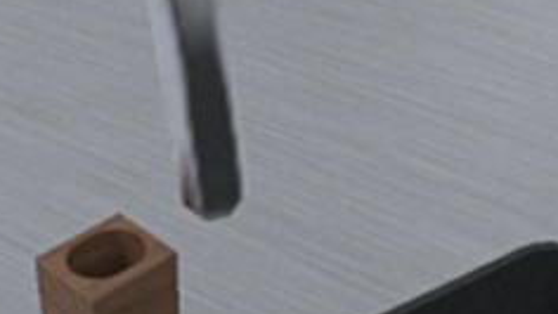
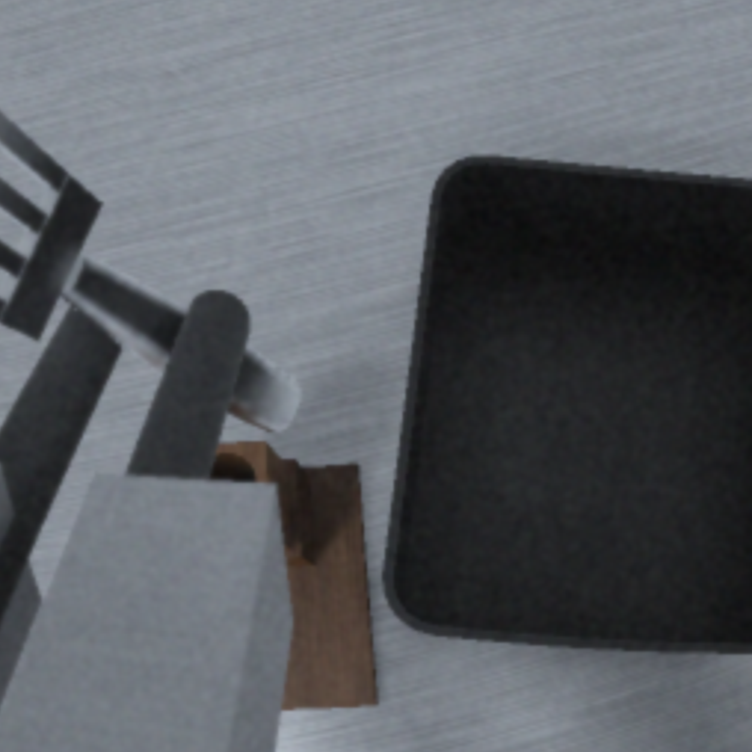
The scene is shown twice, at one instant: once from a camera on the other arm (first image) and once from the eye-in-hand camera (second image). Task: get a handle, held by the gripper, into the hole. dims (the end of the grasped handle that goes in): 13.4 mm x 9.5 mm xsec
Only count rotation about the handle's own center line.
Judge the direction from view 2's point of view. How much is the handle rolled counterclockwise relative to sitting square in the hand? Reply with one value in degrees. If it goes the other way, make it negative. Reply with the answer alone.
-21
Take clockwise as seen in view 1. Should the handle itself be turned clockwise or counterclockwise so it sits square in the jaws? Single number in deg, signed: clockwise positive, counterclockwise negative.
-21
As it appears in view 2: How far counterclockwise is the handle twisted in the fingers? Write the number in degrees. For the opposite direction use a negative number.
-21
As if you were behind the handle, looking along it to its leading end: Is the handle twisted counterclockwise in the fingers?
no
